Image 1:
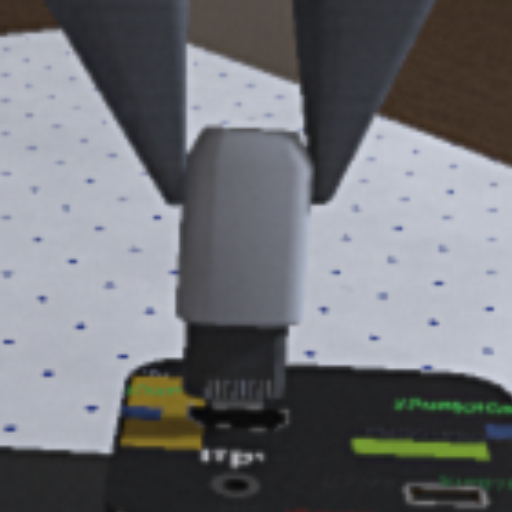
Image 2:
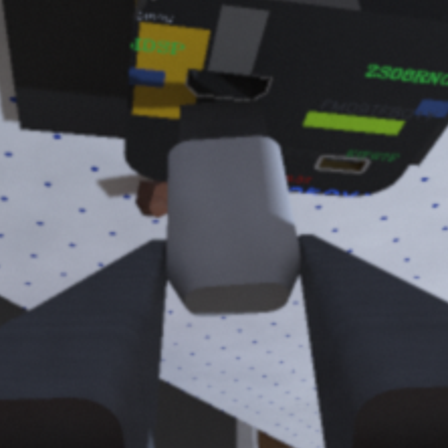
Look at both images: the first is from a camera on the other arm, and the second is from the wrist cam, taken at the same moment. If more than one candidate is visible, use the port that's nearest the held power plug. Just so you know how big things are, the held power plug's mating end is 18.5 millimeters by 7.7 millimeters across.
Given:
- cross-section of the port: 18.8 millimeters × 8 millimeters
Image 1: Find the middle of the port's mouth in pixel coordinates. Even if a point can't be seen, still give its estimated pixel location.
[238, 417]
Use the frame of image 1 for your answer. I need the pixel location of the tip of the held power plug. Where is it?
[234, 395]
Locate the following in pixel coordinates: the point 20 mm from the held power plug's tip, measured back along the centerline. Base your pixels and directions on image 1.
[240, 289]
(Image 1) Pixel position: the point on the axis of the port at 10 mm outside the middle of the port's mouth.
[240, 369]
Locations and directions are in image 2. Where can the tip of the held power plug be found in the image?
[220, 115]
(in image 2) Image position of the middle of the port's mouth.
[227, 85]
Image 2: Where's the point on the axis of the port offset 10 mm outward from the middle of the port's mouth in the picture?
[228, 118]
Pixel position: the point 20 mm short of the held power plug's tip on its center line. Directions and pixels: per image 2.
[226, 176]
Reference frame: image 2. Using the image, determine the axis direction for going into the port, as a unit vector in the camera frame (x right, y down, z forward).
[-0.02, -0.76, 0.64]
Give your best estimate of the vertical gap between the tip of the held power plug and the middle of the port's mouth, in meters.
0.0062
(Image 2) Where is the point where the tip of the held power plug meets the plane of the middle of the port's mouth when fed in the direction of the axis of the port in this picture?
[220, 95]
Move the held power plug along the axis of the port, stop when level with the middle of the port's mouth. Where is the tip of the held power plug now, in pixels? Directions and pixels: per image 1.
[232, 425]
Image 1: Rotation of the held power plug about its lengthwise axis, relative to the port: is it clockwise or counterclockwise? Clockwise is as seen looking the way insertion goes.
Counterclockwise
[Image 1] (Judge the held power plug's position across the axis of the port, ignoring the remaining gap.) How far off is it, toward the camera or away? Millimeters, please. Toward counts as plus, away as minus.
+3.4 mm
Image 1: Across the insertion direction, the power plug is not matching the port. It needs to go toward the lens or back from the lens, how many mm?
Back from the lens, 3.4 mm.
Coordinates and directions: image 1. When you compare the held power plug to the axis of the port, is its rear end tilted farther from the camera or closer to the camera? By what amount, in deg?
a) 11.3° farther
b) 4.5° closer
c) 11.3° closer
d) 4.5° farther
a
